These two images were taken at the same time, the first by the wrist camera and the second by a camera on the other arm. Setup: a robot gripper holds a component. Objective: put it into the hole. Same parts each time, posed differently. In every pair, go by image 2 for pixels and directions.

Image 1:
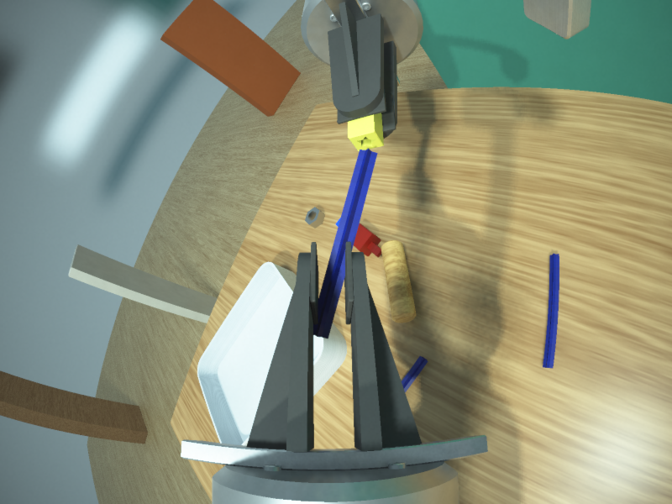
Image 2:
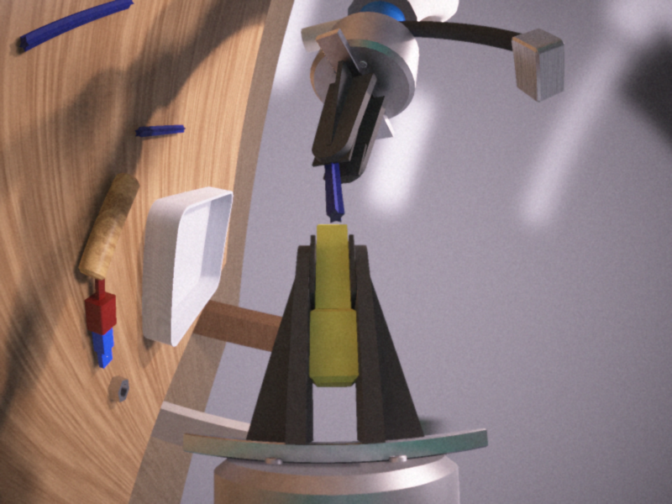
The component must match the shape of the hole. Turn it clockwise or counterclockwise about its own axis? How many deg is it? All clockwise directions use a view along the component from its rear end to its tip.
2 degrees counterclockwise
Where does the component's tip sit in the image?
[335, 216]
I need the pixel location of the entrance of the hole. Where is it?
[332, 232]

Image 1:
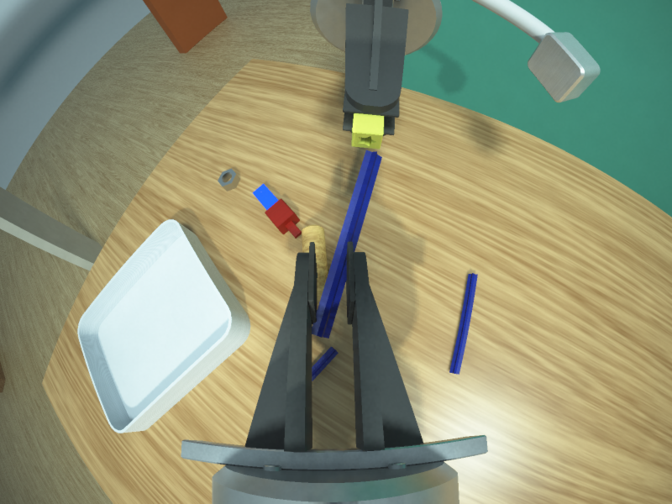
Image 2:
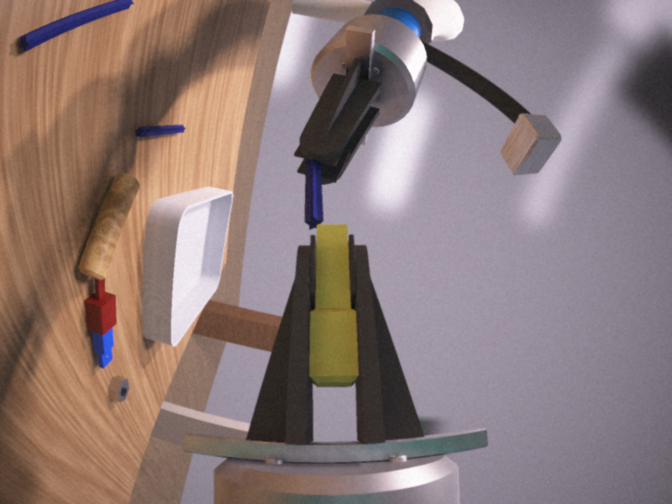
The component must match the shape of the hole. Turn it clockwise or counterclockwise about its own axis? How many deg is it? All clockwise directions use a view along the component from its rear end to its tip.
2 degrees counterclockwise
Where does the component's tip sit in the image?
[314, 223]
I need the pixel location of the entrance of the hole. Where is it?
[332, 232]
